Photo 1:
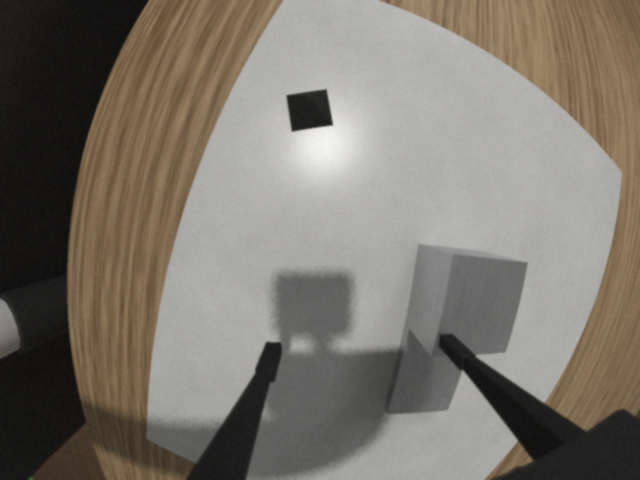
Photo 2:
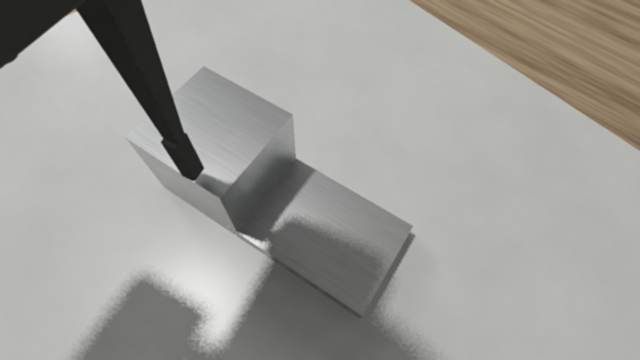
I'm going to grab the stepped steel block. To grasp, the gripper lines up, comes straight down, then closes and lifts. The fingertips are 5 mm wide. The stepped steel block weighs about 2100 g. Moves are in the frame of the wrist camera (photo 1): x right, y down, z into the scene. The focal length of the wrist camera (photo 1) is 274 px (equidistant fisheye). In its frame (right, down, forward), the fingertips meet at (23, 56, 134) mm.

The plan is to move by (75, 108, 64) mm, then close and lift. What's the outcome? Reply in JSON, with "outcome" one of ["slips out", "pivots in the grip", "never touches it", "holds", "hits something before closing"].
{"outcome": "never touches it"}

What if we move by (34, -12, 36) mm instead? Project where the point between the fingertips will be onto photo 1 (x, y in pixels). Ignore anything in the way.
(406, 307)
